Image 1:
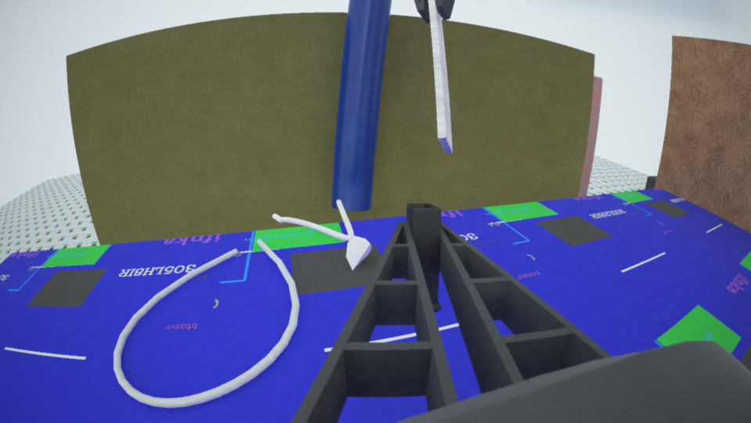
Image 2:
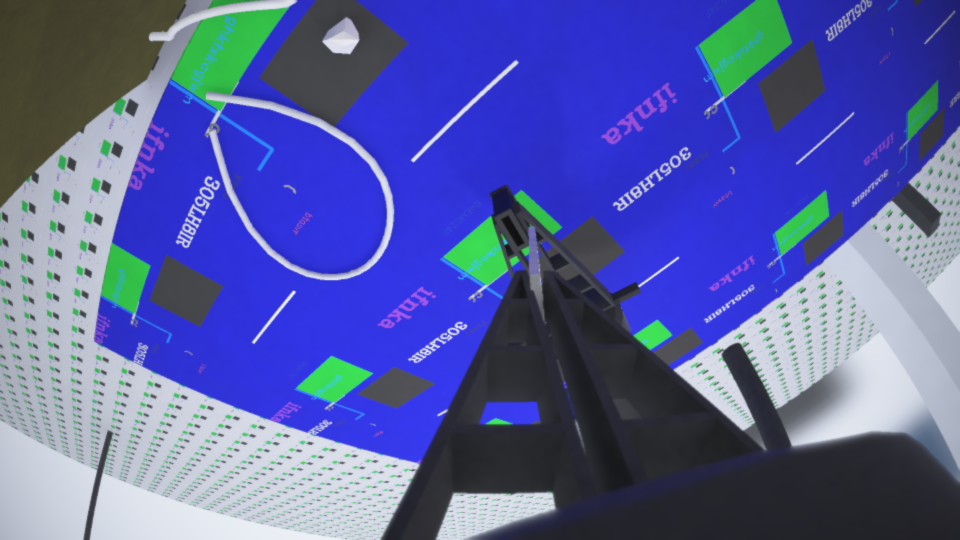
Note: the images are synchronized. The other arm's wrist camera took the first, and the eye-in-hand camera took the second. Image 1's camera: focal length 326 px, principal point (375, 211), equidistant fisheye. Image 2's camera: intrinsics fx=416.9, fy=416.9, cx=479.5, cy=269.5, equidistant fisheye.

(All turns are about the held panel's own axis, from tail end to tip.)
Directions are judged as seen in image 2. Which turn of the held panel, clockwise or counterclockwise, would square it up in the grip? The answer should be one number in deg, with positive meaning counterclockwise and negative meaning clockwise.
-9.3
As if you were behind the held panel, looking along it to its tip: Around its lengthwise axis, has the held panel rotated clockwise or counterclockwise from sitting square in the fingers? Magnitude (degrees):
Counterclockwise, 9.3 degrees
